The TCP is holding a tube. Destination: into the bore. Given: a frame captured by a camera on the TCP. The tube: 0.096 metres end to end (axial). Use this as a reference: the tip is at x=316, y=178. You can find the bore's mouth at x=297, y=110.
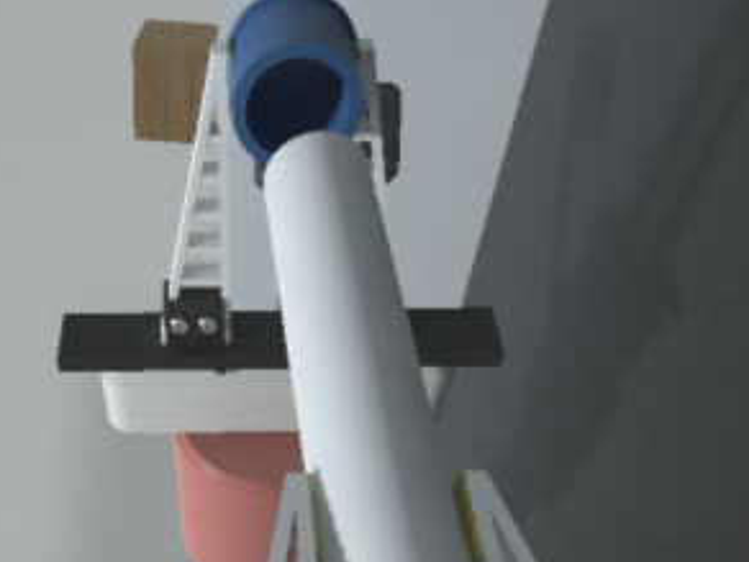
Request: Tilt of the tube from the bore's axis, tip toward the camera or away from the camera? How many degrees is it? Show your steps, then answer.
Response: Tip at x=316, y=178
50 mm back along its center line: x=357, y=385
If it were straight, that would be at x=340, y=354
The difference has a component of 36.0 px away from the camera
At about 4.87 px/mm, that's 36.0 / 4.87 = 7.4 mm
Its back end leans asin(7.4 / 50) = 9° that way, so its tip points toward the camera
So: Toward, 9°

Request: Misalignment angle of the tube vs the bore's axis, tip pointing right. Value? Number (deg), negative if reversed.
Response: -2
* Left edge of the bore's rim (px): x=246, y=121
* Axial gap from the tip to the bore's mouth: 25.0 mm
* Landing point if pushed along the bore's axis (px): x=307, y=114
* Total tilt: 9°
